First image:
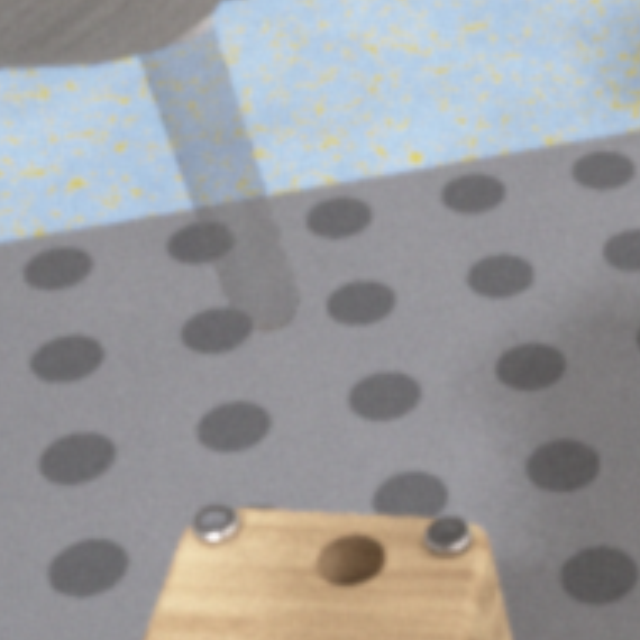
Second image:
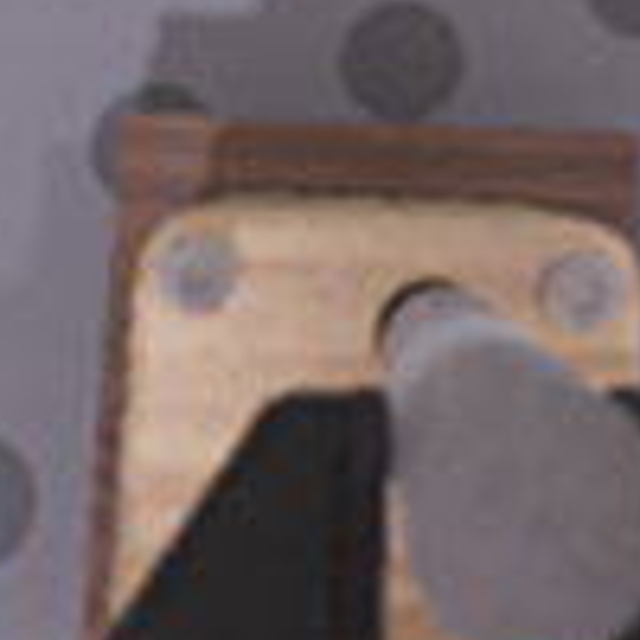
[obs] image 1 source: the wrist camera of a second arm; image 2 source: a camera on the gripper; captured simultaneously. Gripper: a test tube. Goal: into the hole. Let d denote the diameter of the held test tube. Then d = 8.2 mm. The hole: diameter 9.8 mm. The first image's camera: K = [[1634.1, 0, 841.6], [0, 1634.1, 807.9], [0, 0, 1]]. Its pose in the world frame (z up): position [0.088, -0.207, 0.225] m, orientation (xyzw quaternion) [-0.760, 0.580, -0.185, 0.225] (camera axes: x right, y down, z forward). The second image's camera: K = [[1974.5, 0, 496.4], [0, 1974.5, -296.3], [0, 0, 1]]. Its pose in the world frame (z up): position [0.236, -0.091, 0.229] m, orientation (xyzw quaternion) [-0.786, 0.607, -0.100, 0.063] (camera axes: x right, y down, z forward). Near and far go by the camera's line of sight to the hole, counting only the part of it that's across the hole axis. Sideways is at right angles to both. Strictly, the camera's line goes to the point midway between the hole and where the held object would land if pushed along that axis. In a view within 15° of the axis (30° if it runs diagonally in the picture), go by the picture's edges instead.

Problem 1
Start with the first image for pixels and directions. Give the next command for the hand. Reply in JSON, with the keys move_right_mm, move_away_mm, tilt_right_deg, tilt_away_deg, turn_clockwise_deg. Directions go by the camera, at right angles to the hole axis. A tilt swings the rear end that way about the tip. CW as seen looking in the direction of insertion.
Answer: {"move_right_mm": -0.1, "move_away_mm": -2.9, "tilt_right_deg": 0, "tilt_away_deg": -2, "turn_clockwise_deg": 0}
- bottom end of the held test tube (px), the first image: (272, 323)
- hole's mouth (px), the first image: (350, 560)
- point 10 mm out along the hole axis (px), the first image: (333, 509)
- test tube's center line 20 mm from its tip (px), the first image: (222, 176)
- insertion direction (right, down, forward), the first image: [-0.02, 0.56, 0.83]
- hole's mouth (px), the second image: (429, 337)
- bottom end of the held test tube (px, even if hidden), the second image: (442, 348)
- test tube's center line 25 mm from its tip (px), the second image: (459, 379)
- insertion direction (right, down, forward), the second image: [-0.08, 0.22, 0.97]
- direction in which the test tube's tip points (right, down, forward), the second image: [-0.06, 0.25, 0.97]
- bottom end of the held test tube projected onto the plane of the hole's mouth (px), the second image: (418, 304)
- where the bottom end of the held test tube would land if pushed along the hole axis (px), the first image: (347, 545)

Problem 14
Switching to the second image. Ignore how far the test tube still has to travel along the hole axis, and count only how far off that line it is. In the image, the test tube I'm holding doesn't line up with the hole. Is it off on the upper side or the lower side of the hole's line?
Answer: upper

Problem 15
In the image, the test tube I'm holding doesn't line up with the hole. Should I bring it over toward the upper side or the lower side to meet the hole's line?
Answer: lower
